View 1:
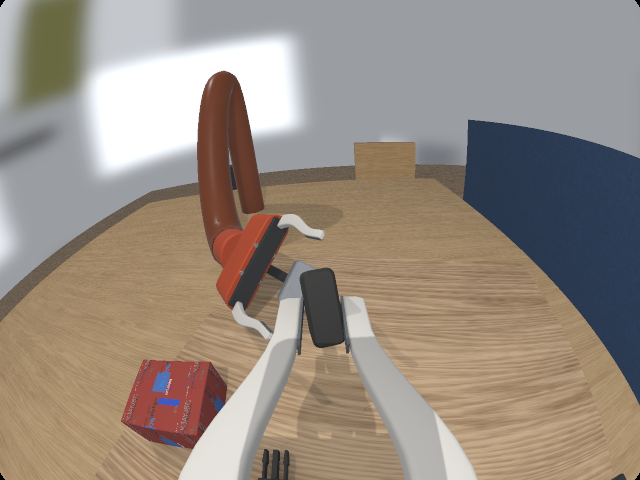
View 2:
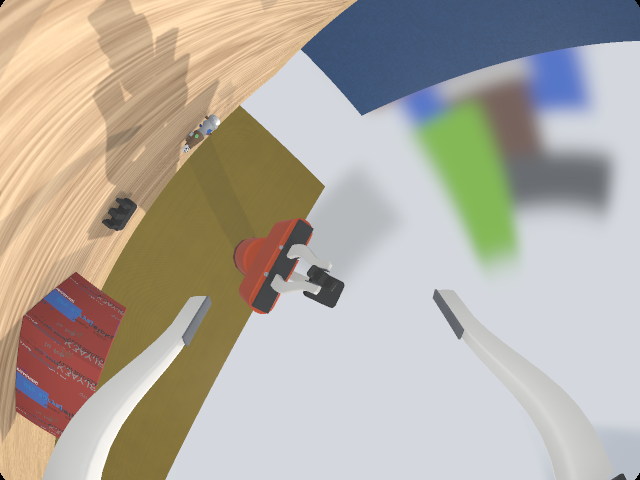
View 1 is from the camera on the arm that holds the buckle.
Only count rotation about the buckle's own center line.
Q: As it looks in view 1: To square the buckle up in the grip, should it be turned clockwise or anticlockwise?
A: clockwise

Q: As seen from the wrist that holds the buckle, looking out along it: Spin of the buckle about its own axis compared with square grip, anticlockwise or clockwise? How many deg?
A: anticlockwise, 9 degrees

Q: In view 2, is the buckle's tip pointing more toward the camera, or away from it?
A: toward

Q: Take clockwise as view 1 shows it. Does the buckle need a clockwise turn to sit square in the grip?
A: yes
